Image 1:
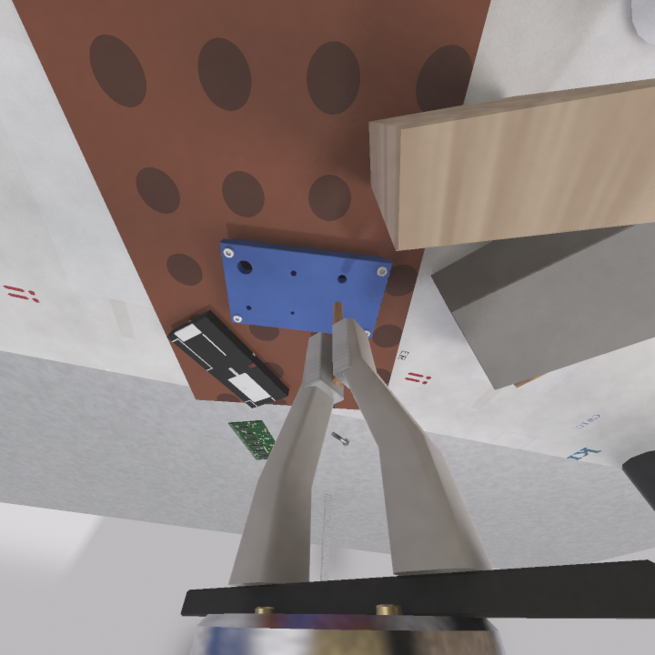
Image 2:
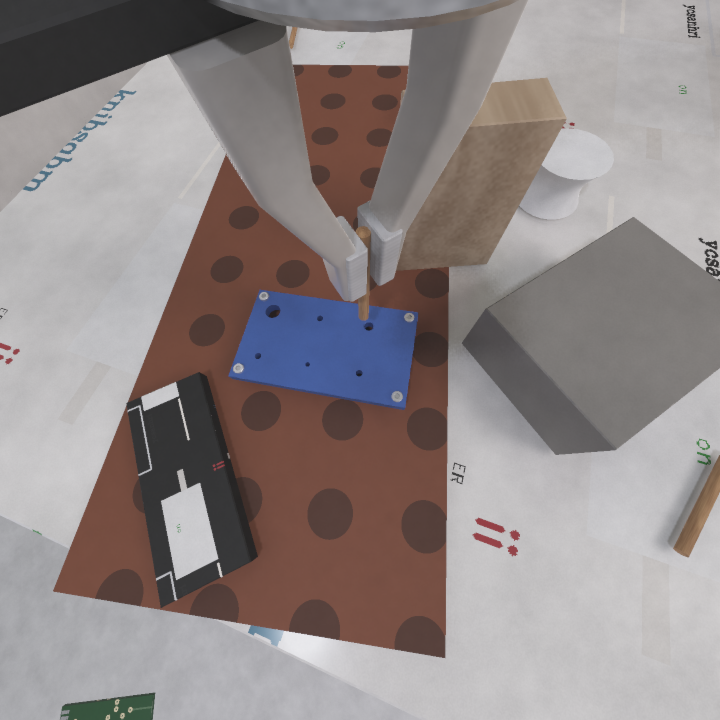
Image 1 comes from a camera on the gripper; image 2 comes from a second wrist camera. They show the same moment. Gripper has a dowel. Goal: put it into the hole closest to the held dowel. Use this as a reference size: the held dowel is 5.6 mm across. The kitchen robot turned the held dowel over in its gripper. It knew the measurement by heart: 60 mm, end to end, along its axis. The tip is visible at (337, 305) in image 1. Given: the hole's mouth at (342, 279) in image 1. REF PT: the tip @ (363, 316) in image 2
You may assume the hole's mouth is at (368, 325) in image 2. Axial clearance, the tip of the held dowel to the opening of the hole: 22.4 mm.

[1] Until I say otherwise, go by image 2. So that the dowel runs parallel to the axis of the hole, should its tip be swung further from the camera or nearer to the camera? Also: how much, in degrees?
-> further, 1°
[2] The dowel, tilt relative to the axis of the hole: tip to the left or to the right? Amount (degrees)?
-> left, 2°
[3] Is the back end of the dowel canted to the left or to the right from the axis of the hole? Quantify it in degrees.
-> right, 2°
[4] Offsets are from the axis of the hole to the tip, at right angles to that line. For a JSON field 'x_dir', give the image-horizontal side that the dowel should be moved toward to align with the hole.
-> right
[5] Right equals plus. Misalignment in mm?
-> -3 mm
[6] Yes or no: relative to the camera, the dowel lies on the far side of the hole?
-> No
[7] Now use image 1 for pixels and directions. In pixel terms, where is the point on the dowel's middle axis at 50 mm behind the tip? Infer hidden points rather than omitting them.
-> (338, 364)
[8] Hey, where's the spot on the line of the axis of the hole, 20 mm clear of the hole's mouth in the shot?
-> (341, 295)
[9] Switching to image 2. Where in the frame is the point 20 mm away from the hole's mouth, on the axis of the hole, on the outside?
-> (368, 309)
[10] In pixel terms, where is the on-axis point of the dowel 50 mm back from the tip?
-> (363, 251)
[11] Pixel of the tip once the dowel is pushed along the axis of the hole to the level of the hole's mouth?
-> (364, 333)
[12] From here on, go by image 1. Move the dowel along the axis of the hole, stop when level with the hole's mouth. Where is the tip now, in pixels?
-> (338, 286)
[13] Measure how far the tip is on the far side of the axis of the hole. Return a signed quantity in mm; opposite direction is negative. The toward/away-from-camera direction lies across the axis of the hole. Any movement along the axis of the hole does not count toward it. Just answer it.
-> 6
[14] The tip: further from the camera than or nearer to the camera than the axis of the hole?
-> further
